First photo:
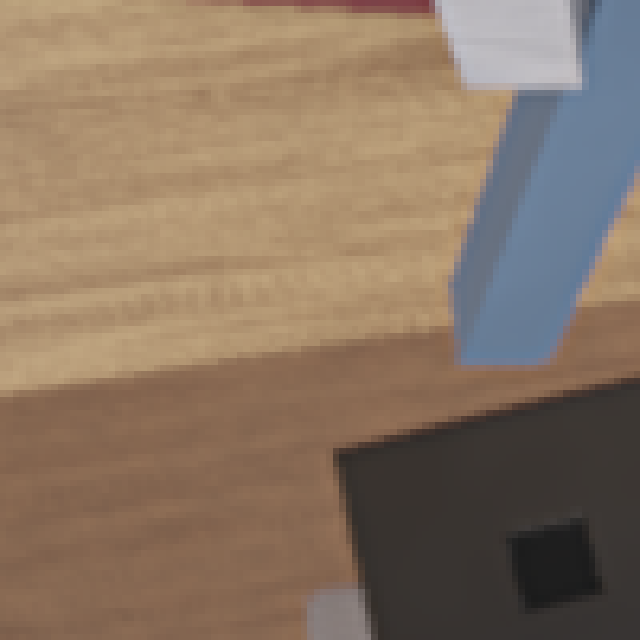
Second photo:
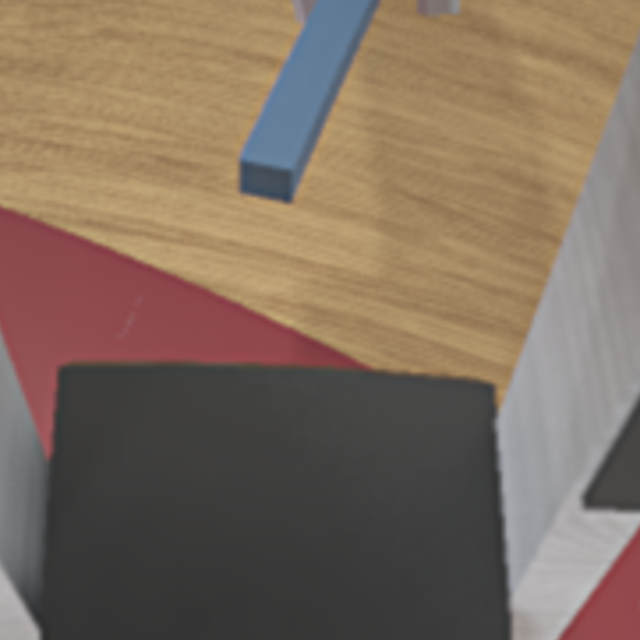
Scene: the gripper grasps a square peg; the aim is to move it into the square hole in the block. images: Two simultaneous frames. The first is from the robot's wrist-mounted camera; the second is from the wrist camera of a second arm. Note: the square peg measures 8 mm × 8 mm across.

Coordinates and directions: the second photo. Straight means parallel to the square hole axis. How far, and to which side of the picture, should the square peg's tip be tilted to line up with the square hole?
16° to the right

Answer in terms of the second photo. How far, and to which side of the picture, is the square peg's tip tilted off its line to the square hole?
16° to the left

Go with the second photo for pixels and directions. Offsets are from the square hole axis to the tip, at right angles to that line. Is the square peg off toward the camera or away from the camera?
away from the camera
